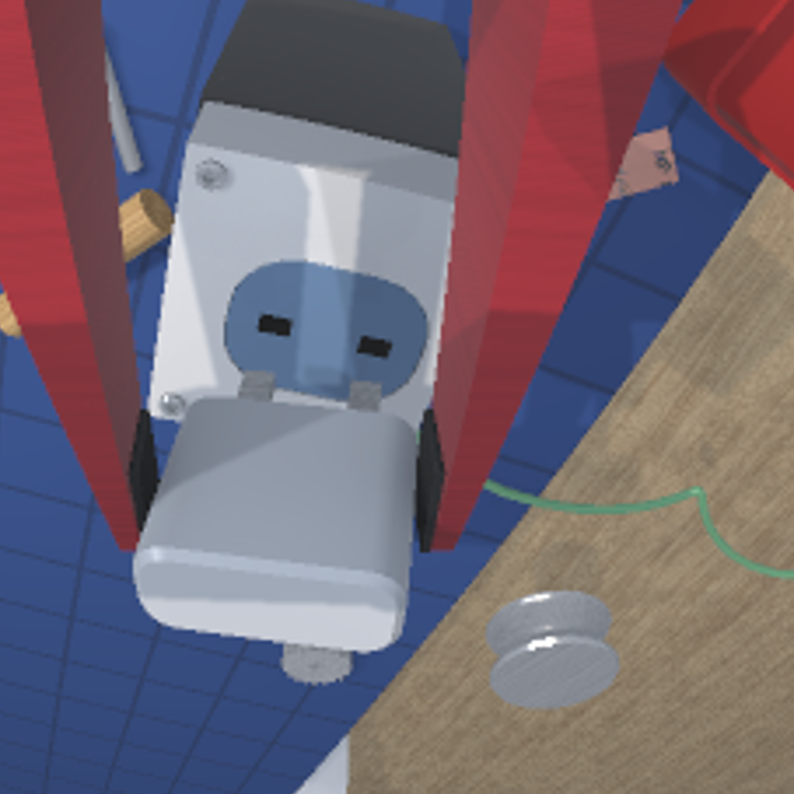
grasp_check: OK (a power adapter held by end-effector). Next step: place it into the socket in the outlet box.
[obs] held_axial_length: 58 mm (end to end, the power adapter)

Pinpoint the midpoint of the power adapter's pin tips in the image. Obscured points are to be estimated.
[313, 382]
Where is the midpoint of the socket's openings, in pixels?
[325, 336]
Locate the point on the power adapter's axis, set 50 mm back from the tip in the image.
[273, 570]
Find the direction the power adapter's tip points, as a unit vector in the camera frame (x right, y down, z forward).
[0.15, -0.72, 0.67]
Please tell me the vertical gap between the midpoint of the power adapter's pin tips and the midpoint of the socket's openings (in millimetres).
11.7 mm
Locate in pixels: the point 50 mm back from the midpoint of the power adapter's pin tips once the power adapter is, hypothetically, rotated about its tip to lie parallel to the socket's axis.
[299, 574]
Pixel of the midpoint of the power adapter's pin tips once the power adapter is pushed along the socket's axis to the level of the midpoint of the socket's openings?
[315, 348]
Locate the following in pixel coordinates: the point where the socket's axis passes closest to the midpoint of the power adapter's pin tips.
[323, 369]
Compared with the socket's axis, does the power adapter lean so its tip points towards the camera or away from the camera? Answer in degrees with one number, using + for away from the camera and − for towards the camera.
0
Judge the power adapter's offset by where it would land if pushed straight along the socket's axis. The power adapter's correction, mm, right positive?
1.9 mm
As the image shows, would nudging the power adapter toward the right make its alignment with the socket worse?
No
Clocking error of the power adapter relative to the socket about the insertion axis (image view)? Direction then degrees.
CCW 12 deg
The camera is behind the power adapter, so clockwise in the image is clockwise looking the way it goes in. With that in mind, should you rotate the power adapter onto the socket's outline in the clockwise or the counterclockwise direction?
Rotate it in the clockwise direction.
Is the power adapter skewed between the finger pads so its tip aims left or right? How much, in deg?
Right, 9°
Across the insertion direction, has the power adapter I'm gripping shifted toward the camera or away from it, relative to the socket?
It has shifted away from the camera.
